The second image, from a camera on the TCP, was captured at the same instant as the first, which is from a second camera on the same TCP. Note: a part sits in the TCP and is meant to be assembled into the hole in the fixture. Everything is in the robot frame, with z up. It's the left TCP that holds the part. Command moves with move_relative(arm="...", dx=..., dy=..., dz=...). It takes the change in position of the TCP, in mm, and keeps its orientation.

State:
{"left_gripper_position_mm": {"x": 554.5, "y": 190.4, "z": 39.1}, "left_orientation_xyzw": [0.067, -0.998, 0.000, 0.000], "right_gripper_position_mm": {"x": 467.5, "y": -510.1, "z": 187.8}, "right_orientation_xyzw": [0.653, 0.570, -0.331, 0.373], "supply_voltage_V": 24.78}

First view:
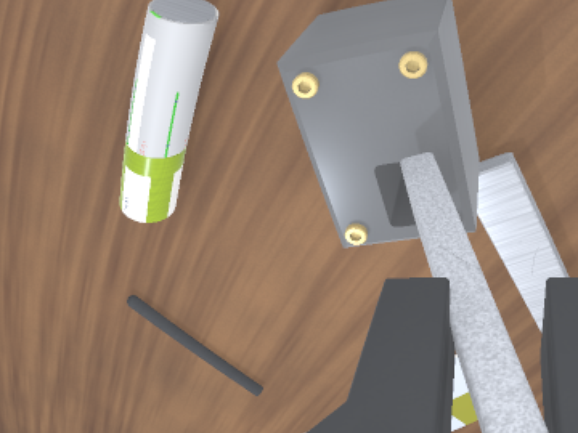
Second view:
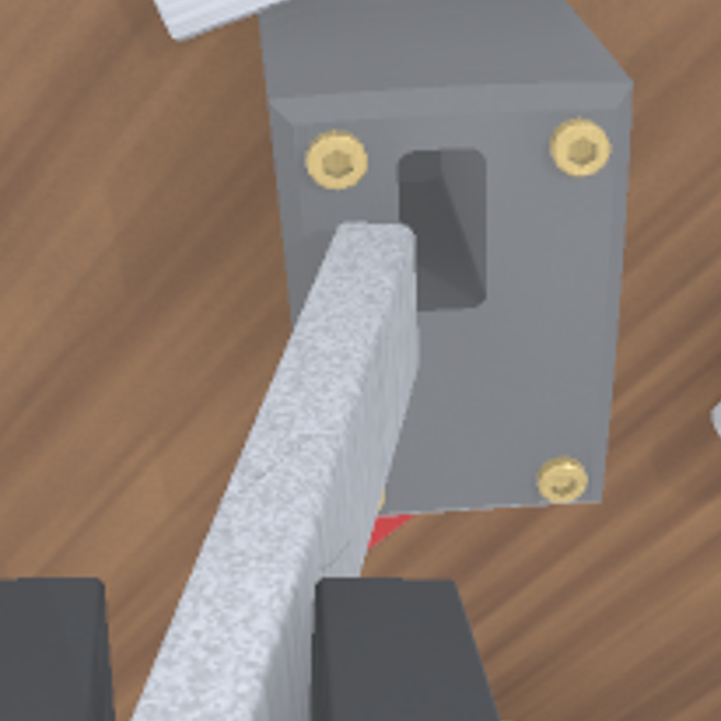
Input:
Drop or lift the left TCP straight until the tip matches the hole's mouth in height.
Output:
move_relative(arm="left", dx=0.0, dy=0.0, dz=-4.0)
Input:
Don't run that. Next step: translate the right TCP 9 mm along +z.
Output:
move_relative(arm="right", dx=0.0, dy=0.0, dz=9.0)
